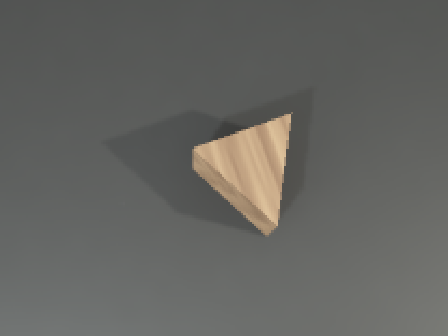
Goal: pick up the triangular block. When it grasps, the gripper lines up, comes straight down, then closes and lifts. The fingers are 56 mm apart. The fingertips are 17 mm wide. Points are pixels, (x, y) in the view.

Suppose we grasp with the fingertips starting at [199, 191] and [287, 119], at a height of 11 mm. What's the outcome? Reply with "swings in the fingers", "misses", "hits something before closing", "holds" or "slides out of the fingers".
holds
